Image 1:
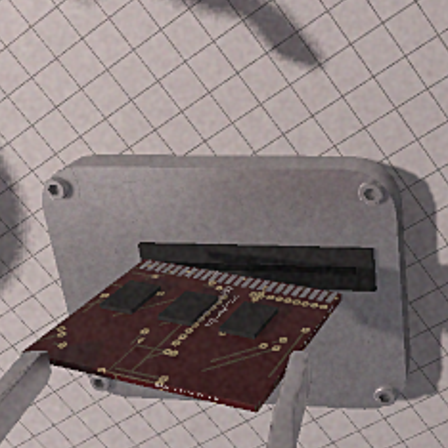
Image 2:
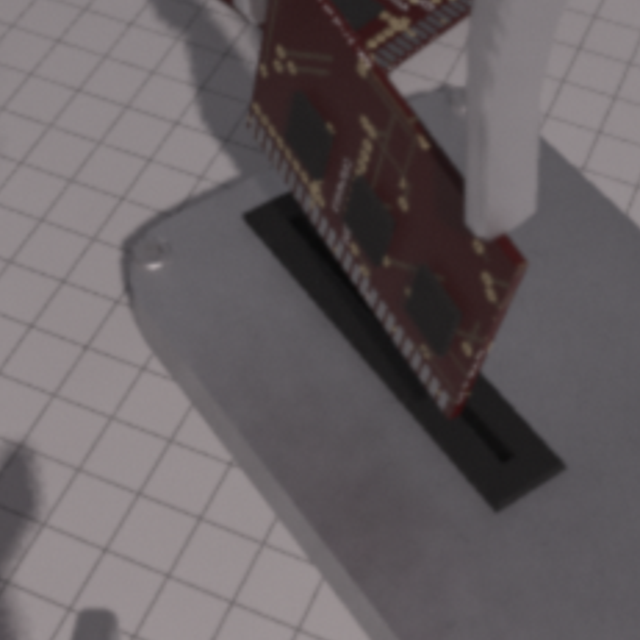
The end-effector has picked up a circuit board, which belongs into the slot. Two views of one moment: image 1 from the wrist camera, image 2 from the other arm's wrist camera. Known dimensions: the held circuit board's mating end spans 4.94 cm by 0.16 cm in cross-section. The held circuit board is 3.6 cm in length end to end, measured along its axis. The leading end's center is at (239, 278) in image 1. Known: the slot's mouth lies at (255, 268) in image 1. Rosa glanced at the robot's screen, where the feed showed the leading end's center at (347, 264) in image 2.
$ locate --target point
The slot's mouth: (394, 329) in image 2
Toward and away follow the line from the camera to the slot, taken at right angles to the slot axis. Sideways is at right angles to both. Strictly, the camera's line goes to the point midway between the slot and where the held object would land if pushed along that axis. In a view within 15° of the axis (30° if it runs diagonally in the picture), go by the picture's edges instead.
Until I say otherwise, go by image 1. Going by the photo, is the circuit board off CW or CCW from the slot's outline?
It's off 2° CW.

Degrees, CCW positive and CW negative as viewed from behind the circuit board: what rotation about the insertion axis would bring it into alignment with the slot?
2°

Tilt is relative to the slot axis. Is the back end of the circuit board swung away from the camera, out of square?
Yes

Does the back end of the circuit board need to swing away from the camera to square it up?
No

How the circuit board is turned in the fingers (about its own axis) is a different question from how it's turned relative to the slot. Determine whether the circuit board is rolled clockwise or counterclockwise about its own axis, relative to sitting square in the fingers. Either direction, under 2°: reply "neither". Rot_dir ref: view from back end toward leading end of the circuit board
neither

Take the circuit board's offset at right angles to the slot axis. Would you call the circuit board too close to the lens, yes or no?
Yes

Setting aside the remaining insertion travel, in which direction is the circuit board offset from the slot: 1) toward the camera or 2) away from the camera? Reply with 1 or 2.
1

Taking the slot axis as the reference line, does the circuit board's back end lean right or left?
Left

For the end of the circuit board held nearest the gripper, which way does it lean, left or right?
left

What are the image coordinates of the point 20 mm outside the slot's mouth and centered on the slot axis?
(223, 314)

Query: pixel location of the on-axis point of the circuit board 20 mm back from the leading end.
(185, 330)

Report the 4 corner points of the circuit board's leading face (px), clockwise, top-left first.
(146, 258), (339, 292), (340, 298), (147, 264)

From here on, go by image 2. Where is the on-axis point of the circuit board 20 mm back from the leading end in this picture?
(373, 176)

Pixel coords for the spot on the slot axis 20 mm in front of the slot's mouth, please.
(402, 233)

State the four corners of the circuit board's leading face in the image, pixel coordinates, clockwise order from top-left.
(248, 130), (258, 125), (456, 411), (446, 417)

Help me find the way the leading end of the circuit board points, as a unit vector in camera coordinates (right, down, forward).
[-0.16, 0.58, 0.80]

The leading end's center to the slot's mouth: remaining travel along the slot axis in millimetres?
15.5 mm

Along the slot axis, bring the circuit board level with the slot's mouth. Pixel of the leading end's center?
(343, 337)

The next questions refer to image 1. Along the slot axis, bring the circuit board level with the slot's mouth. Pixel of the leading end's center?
(262, 245)

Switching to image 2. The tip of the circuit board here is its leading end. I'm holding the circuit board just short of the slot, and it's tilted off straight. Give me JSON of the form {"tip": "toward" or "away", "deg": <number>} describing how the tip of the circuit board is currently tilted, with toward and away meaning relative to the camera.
{"tip": "away", "deg": 8}
